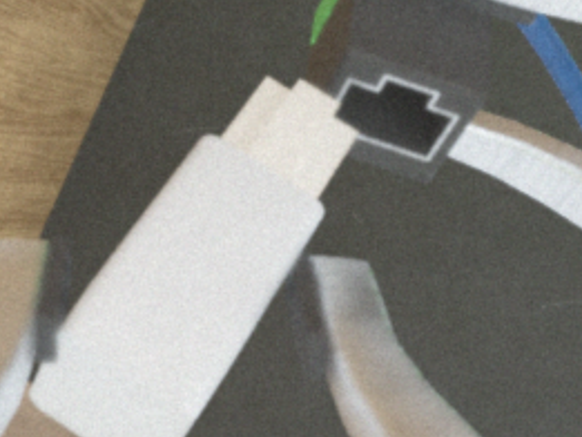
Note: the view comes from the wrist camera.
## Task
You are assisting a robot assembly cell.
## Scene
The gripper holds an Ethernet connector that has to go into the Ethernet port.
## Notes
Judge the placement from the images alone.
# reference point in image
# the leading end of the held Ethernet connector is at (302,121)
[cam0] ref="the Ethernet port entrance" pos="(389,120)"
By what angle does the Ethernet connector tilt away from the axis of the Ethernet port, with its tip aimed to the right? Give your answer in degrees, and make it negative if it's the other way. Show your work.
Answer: Tip at (302,121)
30 mm back along its center line: (180,300)
If it were straight, that would be at (269,341)
The difference has a component of 93.0 px to the left
At about 10.42 px/mm, that's 93.0 / 10.42 = 8.9 mm
Its tail end leans asin(8.9 / 30) = 17° that way, so its tip points to the right
So: +17
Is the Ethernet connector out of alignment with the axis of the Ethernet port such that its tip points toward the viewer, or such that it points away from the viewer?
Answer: Away
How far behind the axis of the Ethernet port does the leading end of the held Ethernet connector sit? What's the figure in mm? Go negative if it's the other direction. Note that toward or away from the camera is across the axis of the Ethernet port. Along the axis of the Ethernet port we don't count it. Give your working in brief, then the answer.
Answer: Tip at (302,121), Ethernet port at (389,120)
Gap along the axis ≈ 3.4 mm
Pushed straight in, it lands at (305,100)
Its miss has a component of 10.1 px toward the viewer
Scale that way ≈ 6.35 px/mm
Offset = 10.1 / 6.35 = 1.6 mm
So: -1.6
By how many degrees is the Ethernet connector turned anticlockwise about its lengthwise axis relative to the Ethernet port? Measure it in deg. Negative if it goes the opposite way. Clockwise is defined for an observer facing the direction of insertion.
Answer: -1
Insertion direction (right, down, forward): [0.20, -0.71, 0.68]
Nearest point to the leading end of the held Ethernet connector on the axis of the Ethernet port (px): (387,141)
